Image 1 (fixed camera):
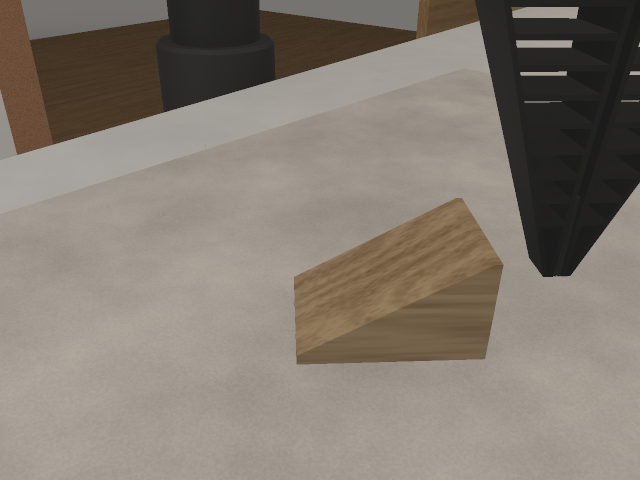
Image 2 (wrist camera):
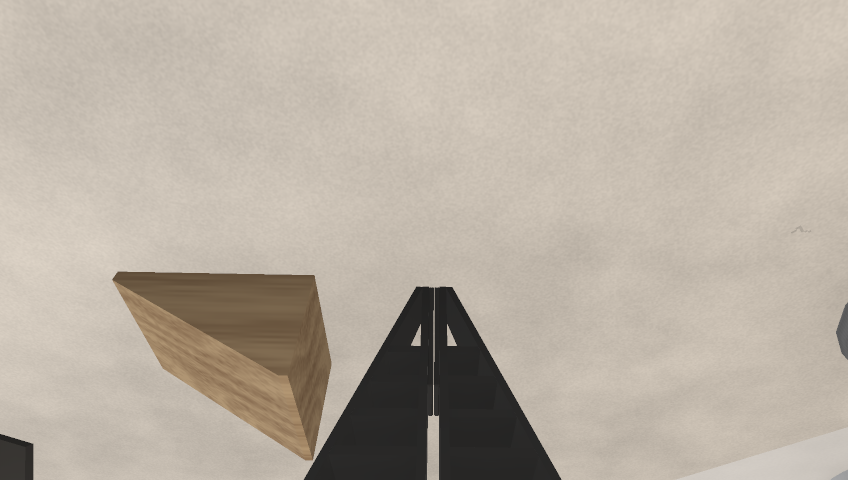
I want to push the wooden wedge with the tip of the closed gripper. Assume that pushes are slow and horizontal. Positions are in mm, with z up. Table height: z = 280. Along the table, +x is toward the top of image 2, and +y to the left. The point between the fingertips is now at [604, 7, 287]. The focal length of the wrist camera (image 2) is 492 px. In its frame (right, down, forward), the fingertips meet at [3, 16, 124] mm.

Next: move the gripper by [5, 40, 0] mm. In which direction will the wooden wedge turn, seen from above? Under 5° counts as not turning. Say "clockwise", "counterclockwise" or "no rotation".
counterclockwise

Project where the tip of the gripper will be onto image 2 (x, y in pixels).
[273, 287]

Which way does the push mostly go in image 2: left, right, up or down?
left

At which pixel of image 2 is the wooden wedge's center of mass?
[247, 352]
